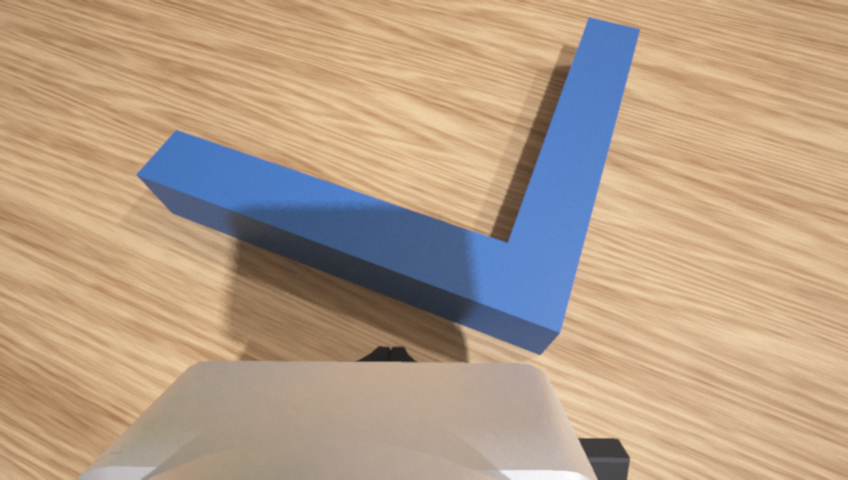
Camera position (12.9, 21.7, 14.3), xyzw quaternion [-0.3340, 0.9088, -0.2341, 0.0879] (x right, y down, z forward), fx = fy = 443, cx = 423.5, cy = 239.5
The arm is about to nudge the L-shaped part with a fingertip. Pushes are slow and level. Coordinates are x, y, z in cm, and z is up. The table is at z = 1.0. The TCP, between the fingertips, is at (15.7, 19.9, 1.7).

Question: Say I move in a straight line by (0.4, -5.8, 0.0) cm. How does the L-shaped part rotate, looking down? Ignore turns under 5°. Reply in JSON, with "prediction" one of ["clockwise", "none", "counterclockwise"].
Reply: {"prediction": "counterclockwise"}
